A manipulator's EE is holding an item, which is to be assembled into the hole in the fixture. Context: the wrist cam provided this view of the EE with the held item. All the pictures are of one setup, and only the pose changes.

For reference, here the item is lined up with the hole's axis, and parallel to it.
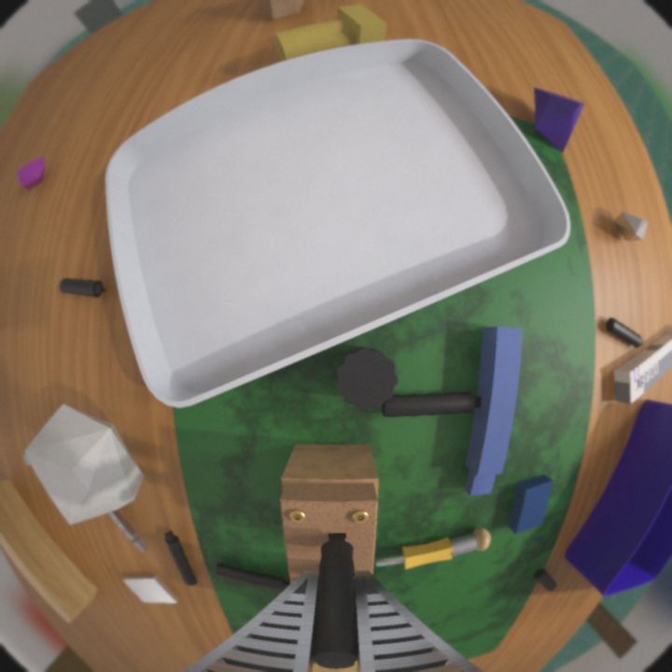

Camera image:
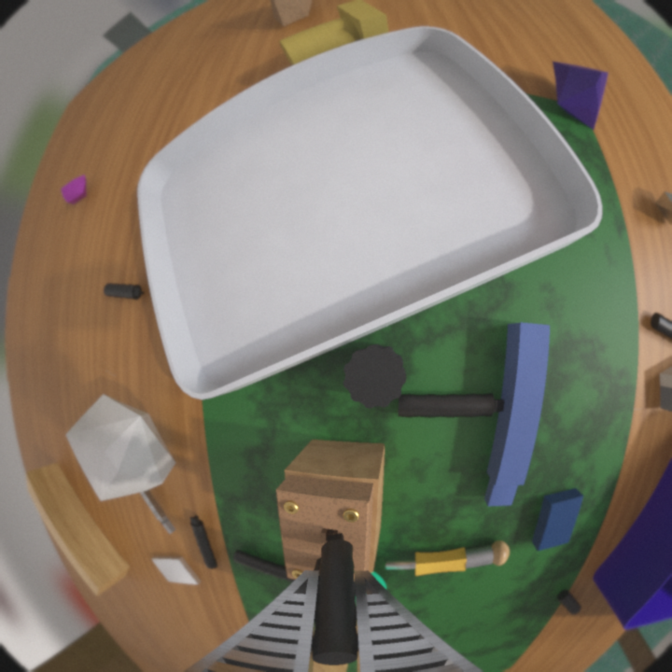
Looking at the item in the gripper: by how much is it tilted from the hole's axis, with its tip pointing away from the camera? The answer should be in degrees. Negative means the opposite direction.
3
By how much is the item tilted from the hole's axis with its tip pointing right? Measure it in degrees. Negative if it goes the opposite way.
-11
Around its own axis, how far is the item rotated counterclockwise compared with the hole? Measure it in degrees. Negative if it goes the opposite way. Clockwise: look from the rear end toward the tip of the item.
18
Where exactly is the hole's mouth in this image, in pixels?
[329, 535]
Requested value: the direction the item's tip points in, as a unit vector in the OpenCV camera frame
[0.01, 0.01, 1.00]

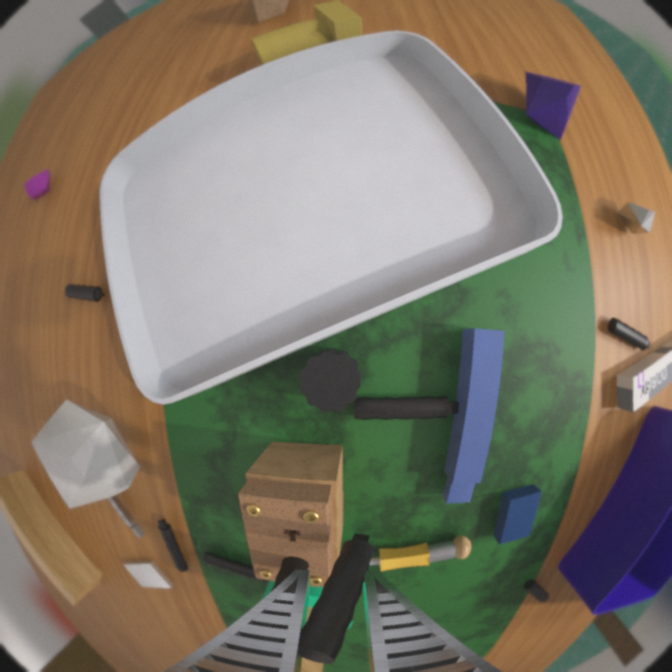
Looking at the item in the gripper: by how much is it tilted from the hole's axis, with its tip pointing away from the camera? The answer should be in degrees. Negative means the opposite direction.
-2
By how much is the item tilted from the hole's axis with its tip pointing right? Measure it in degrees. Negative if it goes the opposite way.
12
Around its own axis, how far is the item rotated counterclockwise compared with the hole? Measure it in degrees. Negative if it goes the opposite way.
0
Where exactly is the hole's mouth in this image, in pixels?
[292, 535]
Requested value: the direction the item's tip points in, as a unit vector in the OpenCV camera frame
[0.29, -0.02, 0.96]

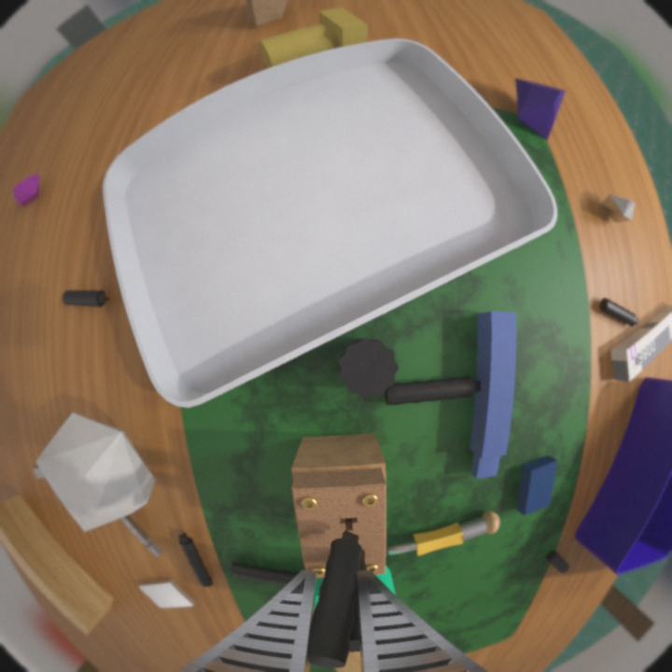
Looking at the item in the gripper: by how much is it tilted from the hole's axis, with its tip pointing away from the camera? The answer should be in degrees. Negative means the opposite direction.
-5
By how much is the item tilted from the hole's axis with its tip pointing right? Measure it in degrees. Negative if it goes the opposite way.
8
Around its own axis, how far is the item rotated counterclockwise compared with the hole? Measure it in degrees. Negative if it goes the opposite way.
-33
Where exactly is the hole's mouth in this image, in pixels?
[348, 524]
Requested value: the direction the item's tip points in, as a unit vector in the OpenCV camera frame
[0.14, -0.08, 0.99]

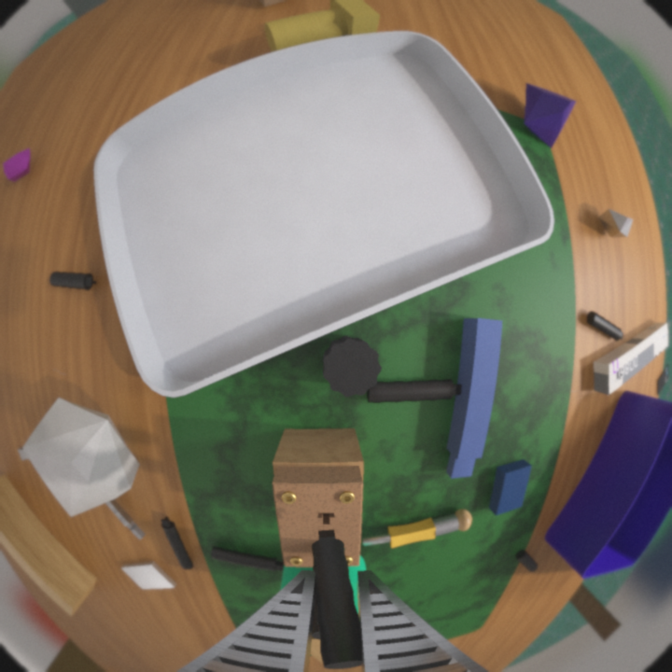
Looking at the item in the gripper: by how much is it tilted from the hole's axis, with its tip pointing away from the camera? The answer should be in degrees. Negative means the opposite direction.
-6
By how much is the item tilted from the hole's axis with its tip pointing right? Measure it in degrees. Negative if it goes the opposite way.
-4
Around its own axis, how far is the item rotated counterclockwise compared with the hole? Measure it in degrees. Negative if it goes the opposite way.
0
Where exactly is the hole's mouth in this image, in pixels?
[326, 518]
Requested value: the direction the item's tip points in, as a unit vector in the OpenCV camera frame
[-0.11, -0.16, 0.98]

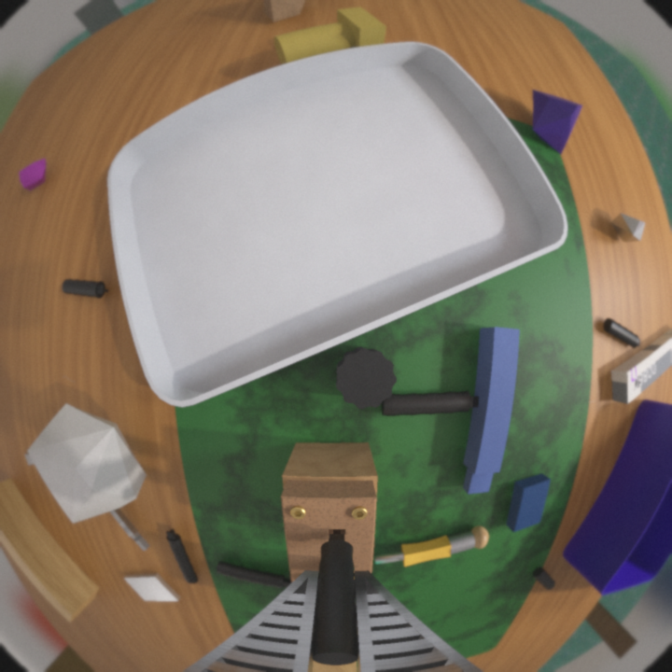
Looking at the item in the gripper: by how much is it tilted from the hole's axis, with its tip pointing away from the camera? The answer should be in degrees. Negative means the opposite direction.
0
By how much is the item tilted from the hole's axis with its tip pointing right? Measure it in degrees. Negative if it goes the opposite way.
0
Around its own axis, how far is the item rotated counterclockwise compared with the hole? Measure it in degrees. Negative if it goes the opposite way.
0
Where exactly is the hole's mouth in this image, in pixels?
[336, 535]
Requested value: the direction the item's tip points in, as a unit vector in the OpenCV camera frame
[0.01, 0.00, 1.00]

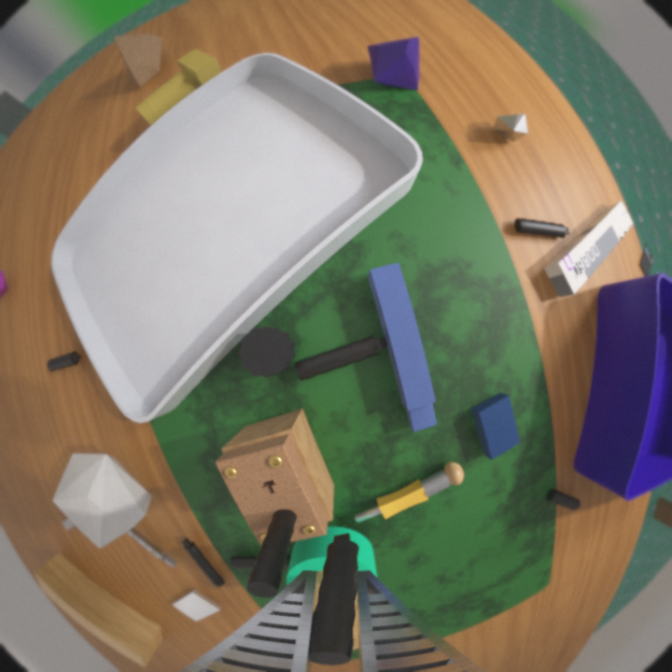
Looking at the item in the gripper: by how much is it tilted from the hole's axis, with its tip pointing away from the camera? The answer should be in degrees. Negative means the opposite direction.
-1
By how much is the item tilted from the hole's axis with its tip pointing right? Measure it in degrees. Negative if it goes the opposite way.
4
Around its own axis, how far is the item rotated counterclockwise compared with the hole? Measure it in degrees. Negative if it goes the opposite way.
0
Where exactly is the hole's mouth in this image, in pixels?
[269, 487]
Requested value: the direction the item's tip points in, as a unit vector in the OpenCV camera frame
[0.09, 0.00, 1.00]

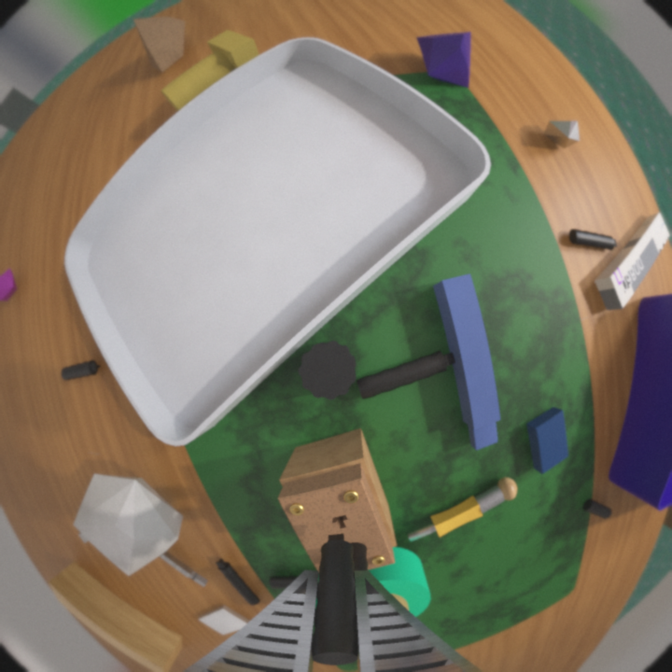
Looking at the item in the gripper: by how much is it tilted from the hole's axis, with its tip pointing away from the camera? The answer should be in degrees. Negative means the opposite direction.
1
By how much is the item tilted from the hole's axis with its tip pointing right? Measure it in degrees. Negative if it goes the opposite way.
-2
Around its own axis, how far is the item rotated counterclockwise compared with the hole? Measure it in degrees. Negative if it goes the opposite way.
-10
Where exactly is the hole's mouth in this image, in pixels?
[340, 522]
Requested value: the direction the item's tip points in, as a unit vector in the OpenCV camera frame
[0.01, 0.01, 1.00]
